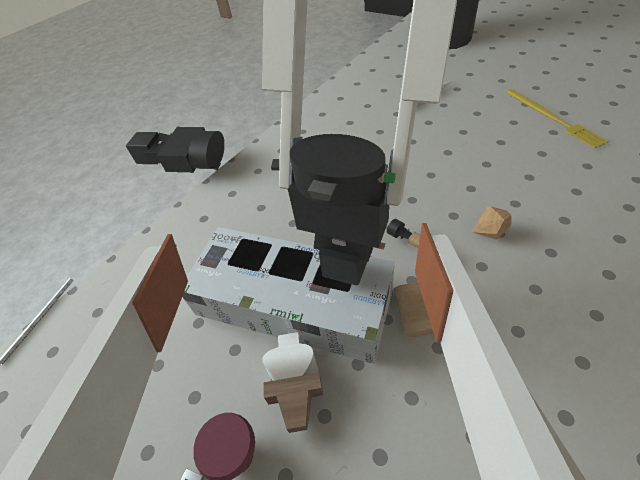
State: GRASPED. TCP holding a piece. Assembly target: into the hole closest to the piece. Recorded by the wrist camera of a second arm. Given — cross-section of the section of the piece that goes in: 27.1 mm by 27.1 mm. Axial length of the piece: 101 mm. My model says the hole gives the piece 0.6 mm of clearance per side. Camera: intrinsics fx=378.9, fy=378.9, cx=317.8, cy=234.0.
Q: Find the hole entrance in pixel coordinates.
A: (335, 272)
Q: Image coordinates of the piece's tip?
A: (346, 266)
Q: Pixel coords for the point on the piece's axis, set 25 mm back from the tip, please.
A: (344, 245)
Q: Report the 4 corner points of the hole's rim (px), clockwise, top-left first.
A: (323, 254), (359, 261), (349, 292), (311, 284)
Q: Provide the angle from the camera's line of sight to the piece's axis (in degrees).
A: 35
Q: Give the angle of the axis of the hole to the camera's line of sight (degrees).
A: 35
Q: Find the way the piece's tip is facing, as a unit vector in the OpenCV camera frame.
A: [0.11, 0.64, 0.76]
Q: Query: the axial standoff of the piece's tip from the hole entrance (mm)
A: 10.5
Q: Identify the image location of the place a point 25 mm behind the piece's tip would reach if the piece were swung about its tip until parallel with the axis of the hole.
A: (344, 245)
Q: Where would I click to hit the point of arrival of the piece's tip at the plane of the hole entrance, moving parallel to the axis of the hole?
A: (346, 275)
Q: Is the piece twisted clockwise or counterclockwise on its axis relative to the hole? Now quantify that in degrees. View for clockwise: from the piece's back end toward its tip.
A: 3 degrees clockwise
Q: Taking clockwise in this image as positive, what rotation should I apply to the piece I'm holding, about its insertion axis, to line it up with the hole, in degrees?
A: -3°
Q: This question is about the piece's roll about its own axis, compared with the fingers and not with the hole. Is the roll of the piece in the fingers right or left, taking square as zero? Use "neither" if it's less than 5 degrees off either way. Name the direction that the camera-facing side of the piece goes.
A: neither
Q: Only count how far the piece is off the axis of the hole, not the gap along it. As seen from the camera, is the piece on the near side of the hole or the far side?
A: near
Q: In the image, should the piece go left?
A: Yes
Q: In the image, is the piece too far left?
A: No
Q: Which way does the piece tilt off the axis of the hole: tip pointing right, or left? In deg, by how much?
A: 0 degrees
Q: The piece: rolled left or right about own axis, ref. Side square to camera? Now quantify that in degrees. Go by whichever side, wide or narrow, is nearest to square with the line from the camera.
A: 23 degrees left
